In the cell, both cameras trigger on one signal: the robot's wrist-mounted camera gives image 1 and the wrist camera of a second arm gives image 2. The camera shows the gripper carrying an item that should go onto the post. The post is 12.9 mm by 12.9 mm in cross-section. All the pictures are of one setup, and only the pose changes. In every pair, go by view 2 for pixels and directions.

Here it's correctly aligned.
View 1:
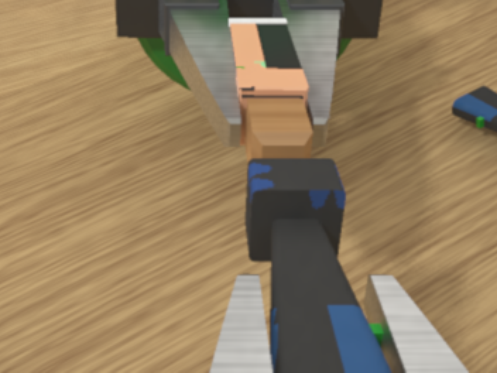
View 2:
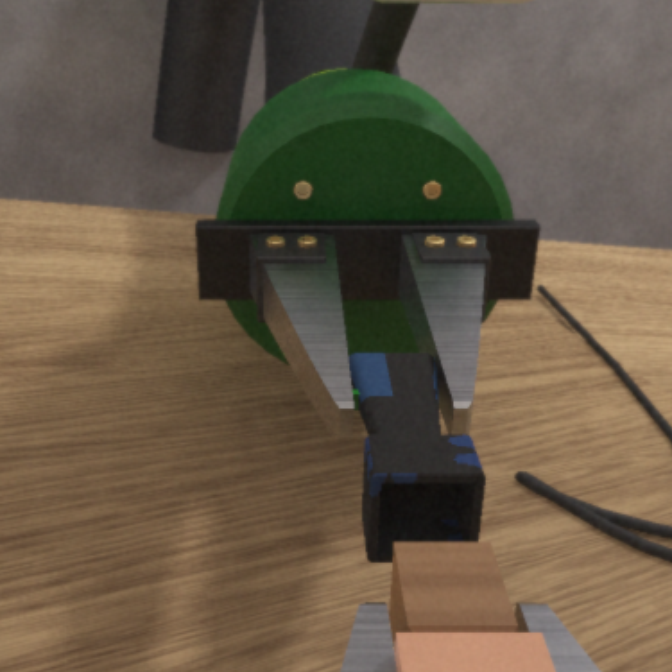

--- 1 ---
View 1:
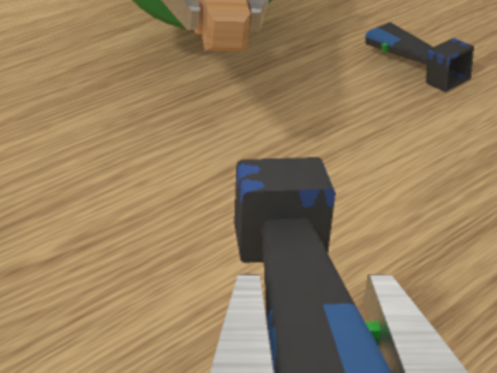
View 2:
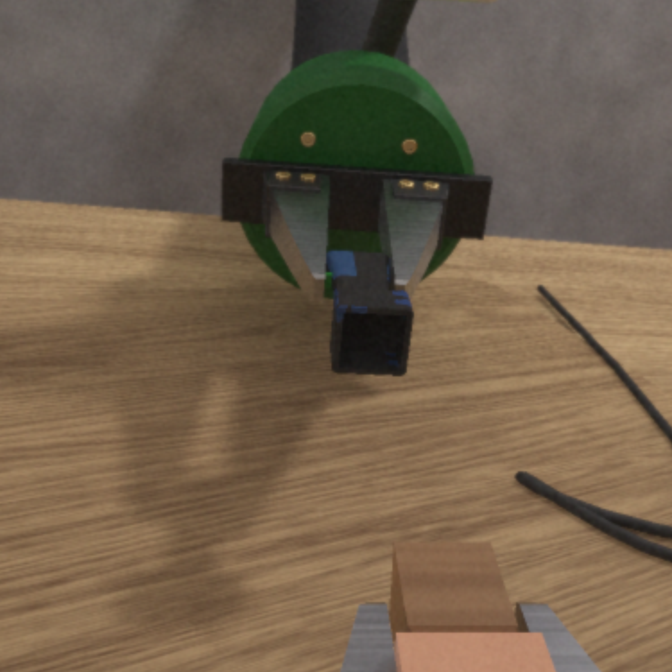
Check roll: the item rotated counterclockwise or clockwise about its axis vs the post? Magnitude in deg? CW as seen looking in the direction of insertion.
Counterclockwise, 3°

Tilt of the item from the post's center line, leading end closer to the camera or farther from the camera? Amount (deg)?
0°

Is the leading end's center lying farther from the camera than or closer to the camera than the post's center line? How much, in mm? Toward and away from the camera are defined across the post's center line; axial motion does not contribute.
Farther, 1.4 mm

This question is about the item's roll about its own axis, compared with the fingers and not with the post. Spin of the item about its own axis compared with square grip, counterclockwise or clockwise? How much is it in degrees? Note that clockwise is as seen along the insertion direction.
0°

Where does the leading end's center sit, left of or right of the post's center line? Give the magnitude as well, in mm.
Left, 2.6 mm
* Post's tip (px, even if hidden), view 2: (436, 568)
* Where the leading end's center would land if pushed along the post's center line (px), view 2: (419, 579)
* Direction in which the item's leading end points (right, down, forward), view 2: [0.00, 0.38, -0.92]

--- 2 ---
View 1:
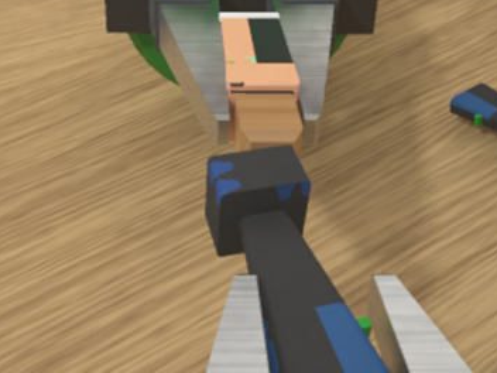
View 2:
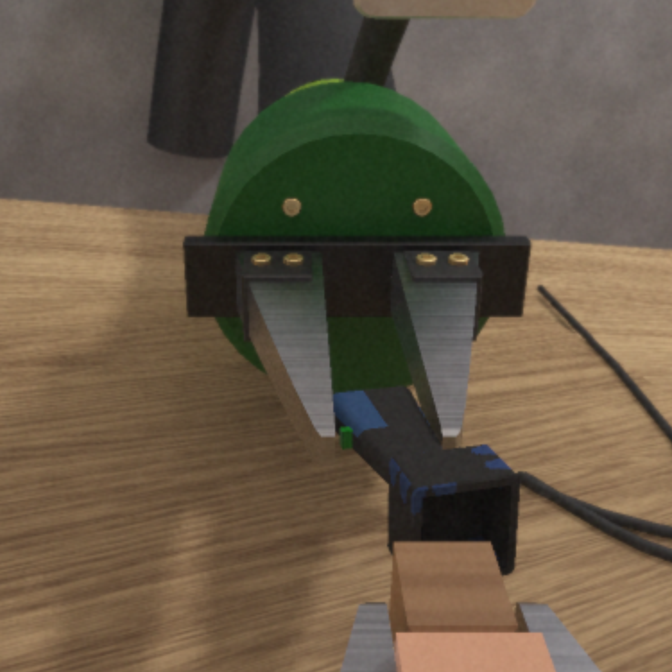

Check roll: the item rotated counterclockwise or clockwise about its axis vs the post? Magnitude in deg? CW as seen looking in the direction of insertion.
0°

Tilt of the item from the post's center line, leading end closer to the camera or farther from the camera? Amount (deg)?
Closer, 4°

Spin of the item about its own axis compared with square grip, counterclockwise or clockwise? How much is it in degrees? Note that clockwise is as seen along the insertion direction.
Clockwise, 1°

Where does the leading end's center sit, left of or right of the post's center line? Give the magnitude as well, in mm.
Right, 5.3 mm
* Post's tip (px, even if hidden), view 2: (436, 568)
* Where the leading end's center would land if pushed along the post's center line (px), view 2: (475, 568)
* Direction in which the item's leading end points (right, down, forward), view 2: [0.22, 0.24, -0.94]

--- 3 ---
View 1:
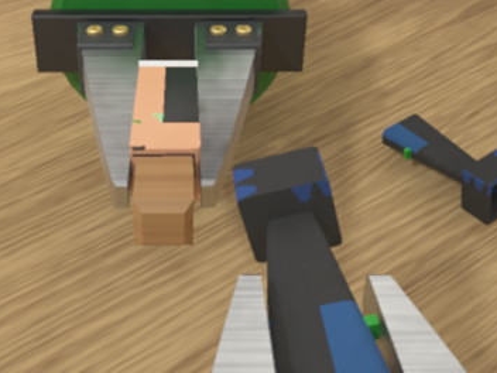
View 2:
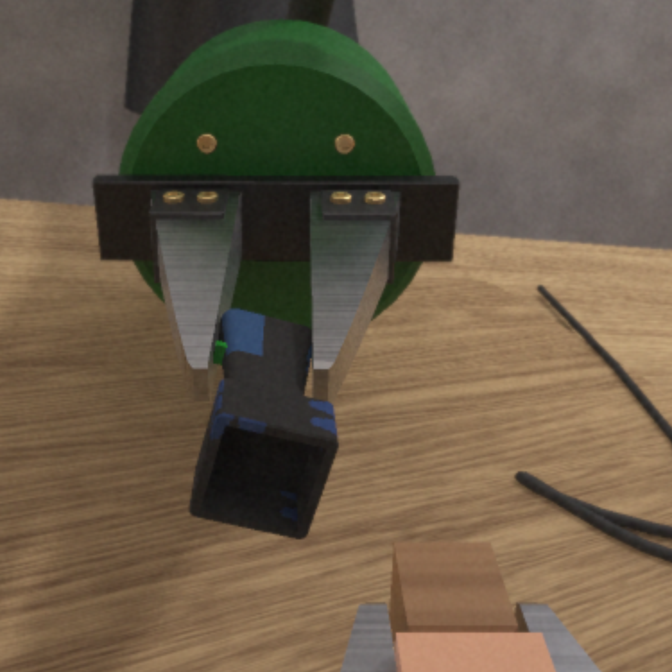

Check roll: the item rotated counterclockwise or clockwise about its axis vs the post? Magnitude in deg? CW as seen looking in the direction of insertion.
Counterclockwise, 16°

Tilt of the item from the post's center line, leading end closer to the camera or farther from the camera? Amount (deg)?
Closer, 2°

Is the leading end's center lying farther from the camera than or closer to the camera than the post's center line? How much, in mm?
Closer, 15.8 mm

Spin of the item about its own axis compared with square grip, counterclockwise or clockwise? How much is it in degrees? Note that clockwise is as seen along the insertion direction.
Counterclockwise, 16°

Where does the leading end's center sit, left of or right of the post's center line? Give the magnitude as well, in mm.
Left, 22.4 mm
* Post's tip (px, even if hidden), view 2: (436, 568)
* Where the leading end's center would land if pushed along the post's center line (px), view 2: (261, 490)
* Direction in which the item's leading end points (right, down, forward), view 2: [0.02, 0.35, -0.94]

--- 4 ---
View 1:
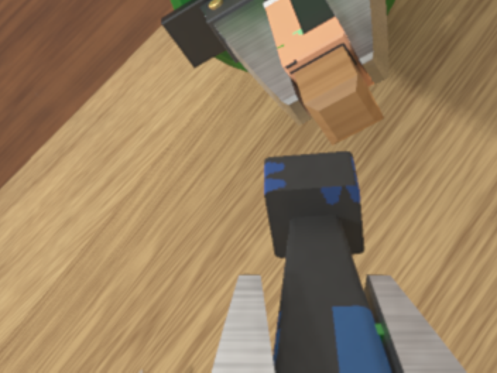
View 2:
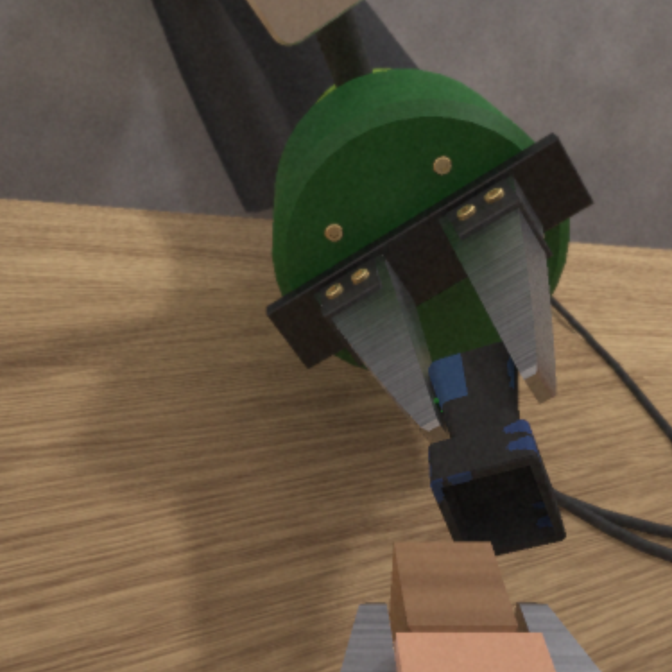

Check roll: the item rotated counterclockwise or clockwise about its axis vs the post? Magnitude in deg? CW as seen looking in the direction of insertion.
Clockwise, 23°

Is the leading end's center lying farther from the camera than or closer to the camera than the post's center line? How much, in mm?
Farther, 5.1 mm

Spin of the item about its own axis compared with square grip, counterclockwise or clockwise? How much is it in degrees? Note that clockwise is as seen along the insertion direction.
Counterclockwise, 11°

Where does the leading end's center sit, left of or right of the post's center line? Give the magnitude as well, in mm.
Right, 11.1 mm
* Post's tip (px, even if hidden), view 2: (436, 568)
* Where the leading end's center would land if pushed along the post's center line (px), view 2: (522, 576)
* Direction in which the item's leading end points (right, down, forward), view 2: [-0.12, 0.38, -0.91]

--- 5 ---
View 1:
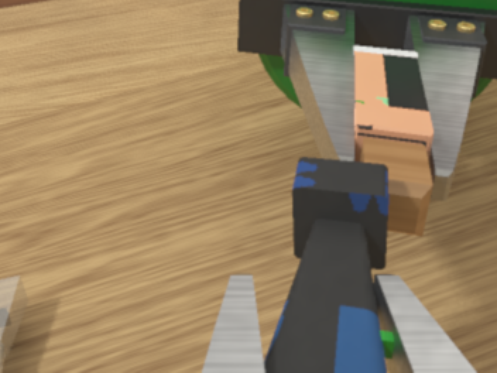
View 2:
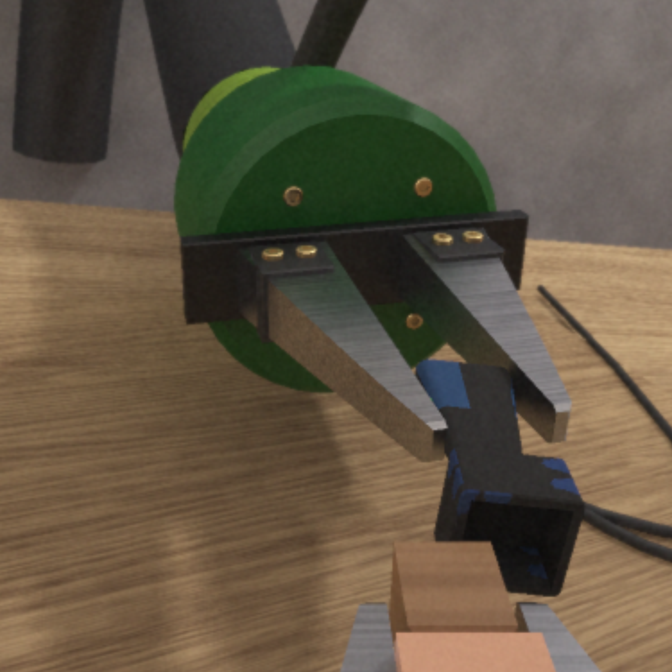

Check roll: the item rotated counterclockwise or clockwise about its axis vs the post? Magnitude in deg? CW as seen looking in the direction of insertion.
Counterclockwise, 5°

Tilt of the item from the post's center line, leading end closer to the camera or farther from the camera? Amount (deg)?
Closer, 1°

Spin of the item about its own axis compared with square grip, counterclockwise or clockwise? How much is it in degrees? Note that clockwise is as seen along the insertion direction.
Counterclockwise, 6°

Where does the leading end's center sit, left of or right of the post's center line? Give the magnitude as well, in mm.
Right, 10.9 mm
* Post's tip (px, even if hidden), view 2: (436, 568)
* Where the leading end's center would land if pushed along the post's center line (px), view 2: (514, 551)
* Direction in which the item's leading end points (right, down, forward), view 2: [-0.05, 0.38, -0.93]
